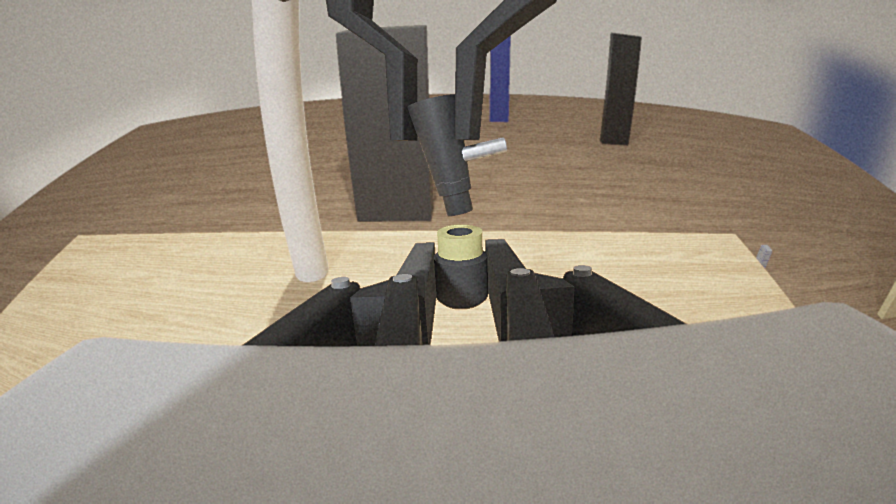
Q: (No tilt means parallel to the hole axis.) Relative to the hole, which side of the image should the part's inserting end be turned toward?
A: Left

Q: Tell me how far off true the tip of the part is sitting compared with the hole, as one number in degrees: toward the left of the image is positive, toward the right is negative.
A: -11.5°

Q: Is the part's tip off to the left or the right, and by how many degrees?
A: The right, 11.5°

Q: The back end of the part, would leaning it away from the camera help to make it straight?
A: No

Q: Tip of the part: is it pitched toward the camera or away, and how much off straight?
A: Toward, 7.3°

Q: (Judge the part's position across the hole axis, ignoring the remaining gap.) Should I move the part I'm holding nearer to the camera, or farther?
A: I should move it farther.

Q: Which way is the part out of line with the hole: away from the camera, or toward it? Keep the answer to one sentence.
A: It is out of line toward the camera.

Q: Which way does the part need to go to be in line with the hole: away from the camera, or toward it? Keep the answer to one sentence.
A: It needs to go away from the camera.
